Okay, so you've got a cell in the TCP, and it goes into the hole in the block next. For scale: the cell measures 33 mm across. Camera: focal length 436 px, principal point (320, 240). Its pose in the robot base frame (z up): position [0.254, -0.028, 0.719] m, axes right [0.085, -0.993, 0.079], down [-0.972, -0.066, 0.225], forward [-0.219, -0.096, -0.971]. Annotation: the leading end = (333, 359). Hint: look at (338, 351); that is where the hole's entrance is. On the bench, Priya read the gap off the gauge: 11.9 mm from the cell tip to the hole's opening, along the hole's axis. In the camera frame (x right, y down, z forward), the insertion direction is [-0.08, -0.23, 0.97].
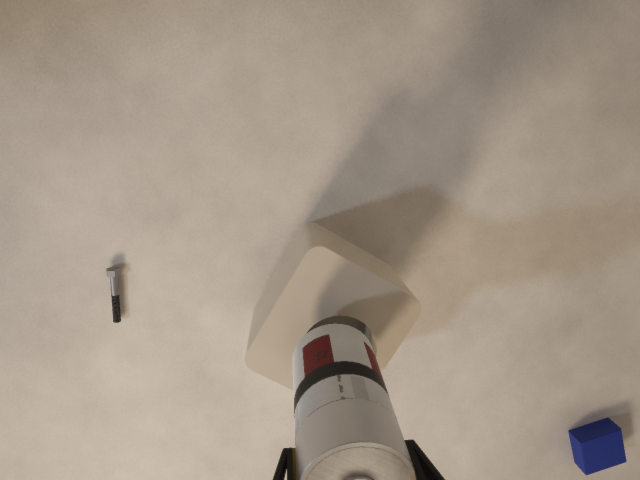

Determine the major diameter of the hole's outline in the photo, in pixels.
77 px

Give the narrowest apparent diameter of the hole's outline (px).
70 px

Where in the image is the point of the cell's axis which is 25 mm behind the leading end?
(340, 400)

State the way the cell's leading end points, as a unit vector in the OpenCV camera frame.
[-0.08, -0.33, 0.94]

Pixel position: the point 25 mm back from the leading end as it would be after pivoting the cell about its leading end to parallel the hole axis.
(340, 394)

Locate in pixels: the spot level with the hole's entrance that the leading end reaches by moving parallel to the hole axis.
(330, 345)

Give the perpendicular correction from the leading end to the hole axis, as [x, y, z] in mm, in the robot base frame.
[-2.8, -4.0, 0.0]

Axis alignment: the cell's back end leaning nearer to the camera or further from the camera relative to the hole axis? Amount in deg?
further, 6 deg

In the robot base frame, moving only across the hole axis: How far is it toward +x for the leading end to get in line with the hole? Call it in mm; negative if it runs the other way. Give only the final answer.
-2.8

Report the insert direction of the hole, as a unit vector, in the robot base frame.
[0.00, 0.00, -1.00]

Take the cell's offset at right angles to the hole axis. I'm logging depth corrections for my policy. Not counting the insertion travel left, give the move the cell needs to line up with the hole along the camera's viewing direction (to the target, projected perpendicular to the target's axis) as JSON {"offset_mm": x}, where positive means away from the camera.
{"offset_mm": 3.9}

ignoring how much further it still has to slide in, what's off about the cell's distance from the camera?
it's too close

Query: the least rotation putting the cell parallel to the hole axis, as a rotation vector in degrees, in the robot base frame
[-1, 6, 0]

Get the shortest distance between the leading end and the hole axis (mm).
4.9 mm
